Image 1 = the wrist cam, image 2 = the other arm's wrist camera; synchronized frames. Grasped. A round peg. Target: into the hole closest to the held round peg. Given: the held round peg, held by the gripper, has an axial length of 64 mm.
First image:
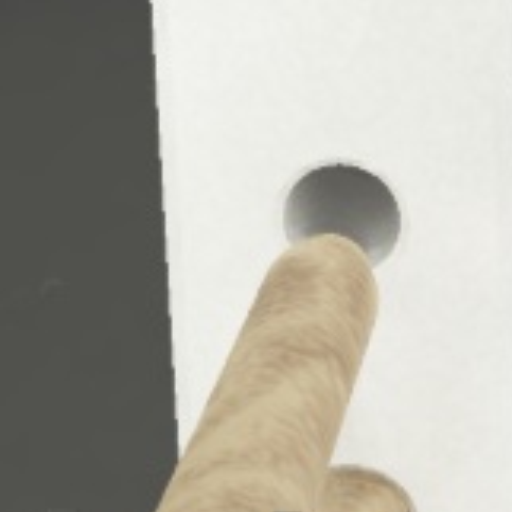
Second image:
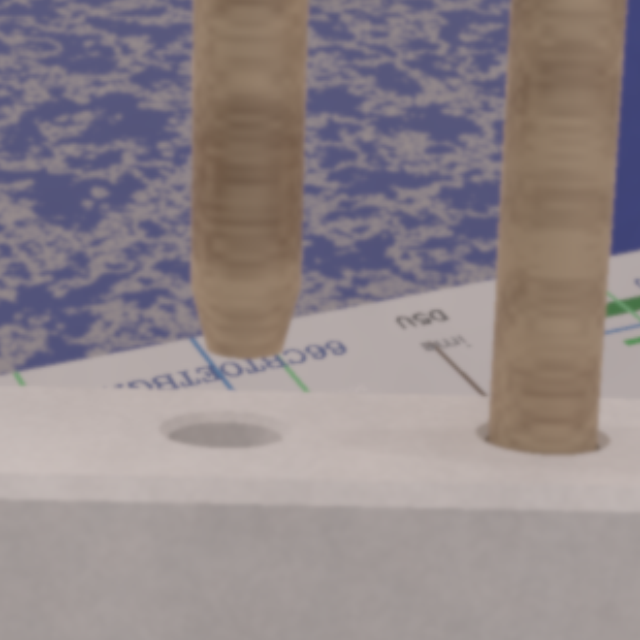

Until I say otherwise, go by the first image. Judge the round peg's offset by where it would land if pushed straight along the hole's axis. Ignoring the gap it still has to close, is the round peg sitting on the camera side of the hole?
No
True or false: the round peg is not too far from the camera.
False
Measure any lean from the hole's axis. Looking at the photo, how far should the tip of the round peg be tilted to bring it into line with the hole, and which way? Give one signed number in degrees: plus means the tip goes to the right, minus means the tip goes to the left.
-2°
